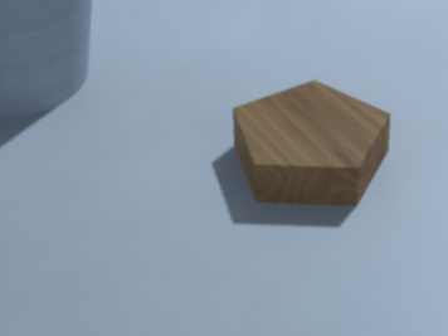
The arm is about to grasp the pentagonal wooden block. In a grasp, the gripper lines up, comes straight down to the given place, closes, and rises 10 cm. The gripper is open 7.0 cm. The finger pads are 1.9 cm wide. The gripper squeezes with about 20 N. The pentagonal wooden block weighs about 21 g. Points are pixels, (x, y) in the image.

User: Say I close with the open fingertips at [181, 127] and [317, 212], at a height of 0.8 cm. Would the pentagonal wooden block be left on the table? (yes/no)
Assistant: yes
